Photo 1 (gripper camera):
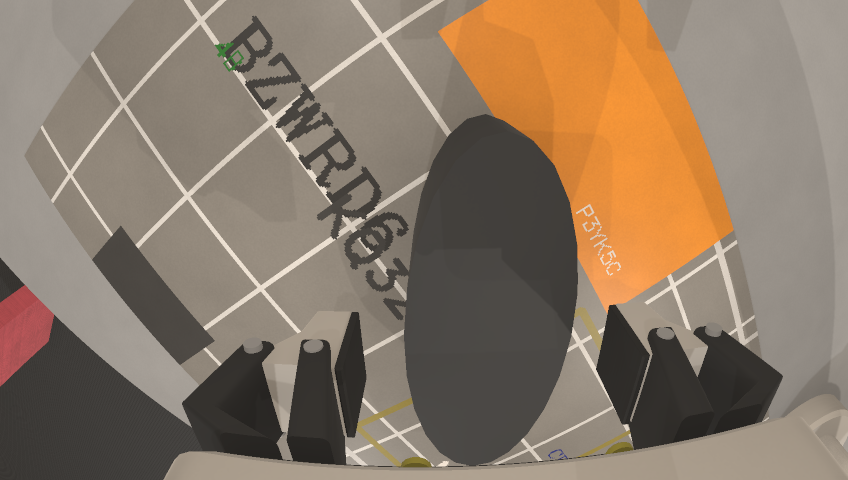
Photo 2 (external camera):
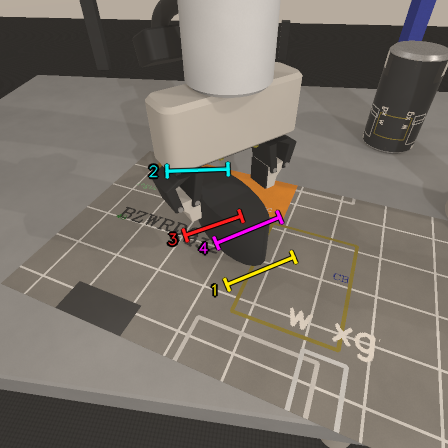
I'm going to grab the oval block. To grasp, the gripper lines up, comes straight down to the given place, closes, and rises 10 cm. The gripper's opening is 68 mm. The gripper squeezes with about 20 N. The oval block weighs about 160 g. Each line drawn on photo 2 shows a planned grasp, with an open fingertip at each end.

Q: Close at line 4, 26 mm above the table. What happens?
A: It's held firmly, and lifts cleanly.

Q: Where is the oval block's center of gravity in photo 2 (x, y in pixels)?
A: [228, 213]
